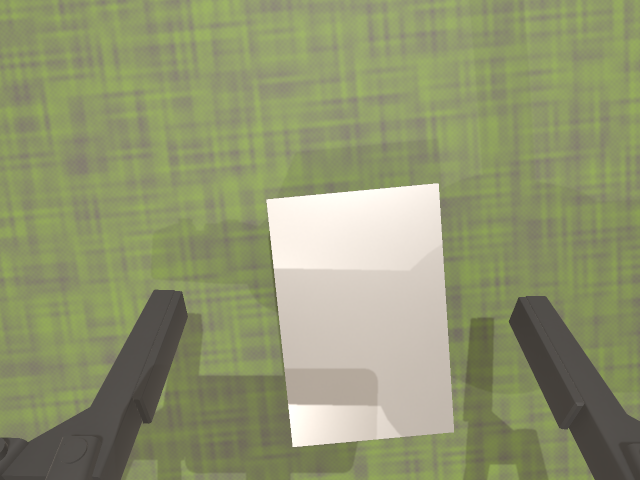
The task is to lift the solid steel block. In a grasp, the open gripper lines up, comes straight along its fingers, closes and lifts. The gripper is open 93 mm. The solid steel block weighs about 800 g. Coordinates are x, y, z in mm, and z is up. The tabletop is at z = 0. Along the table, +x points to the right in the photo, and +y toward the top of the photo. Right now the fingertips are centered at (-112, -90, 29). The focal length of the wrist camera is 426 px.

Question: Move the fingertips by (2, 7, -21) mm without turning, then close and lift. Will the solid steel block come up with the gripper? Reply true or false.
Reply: true

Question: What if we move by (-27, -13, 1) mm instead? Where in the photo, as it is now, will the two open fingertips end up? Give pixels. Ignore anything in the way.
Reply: (91, 349) and (419, 354)

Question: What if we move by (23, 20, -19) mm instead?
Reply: (273, 226) and (560, 231)

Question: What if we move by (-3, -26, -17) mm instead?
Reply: (194, 366) and (476, 370)

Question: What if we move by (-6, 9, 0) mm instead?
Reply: (161, 272) and (491, 278)

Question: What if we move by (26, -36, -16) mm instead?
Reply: (282, 397) and (561, 401)

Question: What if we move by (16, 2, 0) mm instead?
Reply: (241, 294) and (568, 300)
